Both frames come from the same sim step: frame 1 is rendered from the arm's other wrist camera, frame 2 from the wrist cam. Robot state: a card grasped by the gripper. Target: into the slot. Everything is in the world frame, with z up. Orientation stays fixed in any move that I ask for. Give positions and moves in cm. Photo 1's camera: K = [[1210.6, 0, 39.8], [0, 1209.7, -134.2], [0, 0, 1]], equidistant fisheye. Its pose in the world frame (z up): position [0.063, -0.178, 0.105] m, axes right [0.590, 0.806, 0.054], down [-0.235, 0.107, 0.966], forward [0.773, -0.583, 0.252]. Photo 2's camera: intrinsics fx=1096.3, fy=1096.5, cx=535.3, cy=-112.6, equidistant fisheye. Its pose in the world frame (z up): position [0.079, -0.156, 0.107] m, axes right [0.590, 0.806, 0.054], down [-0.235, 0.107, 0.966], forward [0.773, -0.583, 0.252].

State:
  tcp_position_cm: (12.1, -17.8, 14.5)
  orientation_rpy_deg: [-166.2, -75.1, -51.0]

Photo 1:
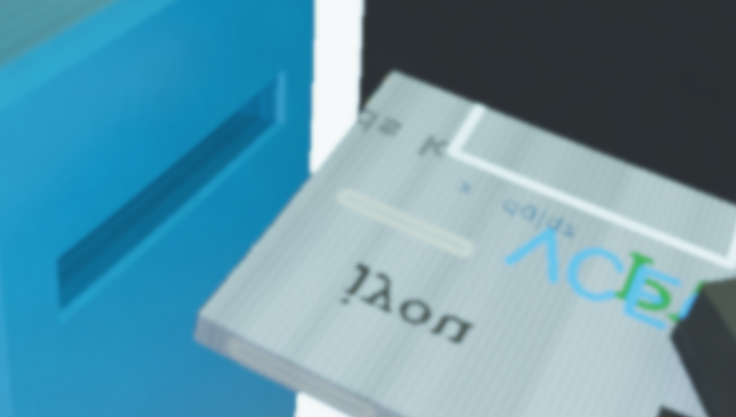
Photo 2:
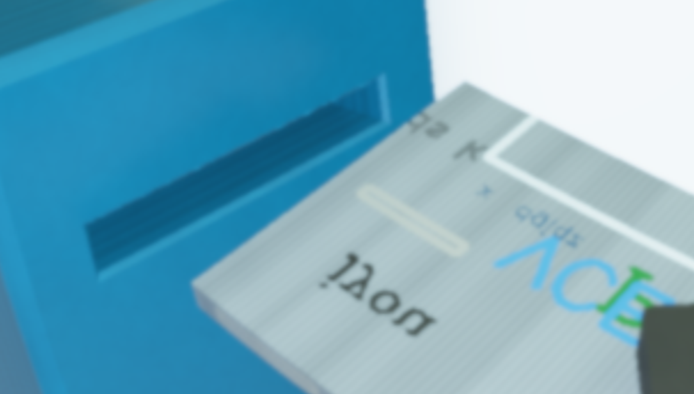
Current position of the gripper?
(12.1, -17.8, 14.5)
